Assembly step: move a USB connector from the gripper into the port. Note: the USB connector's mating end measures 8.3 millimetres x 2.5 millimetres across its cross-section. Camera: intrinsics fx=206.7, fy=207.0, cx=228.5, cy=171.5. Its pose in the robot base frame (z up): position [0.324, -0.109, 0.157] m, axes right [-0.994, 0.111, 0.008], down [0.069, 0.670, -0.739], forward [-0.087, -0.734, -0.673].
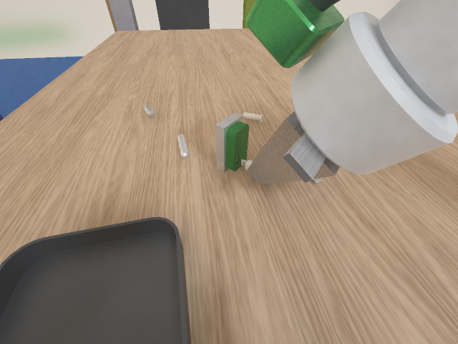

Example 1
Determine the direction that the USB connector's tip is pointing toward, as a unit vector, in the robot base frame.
[0.74, -0.68, 0.00]
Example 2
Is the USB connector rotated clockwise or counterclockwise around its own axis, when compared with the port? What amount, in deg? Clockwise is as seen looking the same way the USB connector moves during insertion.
Hard to tell from this view: somewhere between 20.0 deg clockwise and 40.0 deg counterclockwise. A closer look or another angle would help.
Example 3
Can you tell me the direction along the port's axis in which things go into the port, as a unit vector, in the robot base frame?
[0.74, -0.68, 0.00]
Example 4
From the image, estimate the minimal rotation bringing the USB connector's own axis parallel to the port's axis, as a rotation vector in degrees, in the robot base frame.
[0, 0, 0]
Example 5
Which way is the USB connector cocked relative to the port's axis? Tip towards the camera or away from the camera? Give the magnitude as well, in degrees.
Can't tell exactly from this view: somewhere between 5.0 deg towards and 28.0 deg away. I'd look again from closer, or from another side.
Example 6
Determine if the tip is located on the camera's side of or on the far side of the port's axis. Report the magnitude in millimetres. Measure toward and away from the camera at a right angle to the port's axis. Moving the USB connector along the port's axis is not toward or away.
Unclear from this view: somewhere between 1.0 mm to the camera's side and 10.0 mm to the far side. A closer look or another angle would help.
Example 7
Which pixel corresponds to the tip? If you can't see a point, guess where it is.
[241, 161]
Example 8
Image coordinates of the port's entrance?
[237, 160]
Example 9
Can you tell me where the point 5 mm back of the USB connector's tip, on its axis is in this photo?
[245, 163]
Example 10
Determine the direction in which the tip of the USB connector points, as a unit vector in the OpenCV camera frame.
[-0.81, -0.40, 0.43]
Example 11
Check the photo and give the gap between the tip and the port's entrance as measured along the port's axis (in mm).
4.7 mm
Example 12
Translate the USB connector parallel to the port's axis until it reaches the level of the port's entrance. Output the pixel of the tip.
[237, 160]
